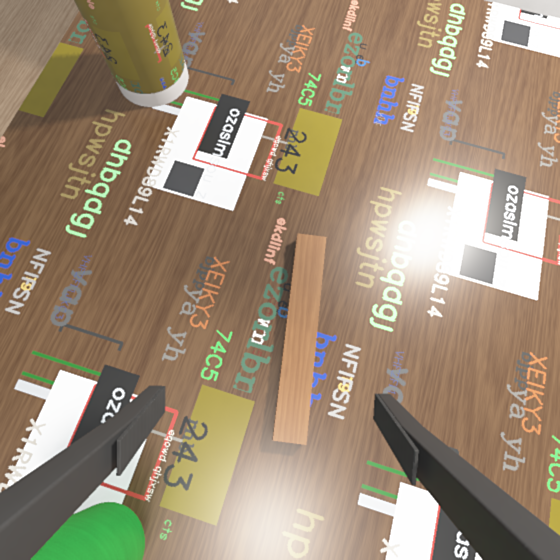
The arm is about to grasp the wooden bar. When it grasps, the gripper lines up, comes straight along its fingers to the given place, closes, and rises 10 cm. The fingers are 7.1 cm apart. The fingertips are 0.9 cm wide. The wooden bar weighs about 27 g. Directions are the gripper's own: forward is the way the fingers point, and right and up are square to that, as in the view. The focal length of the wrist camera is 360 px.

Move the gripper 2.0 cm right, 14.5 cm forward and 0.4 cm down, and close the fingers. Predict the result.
It's held firmly, and lifts cleanly.
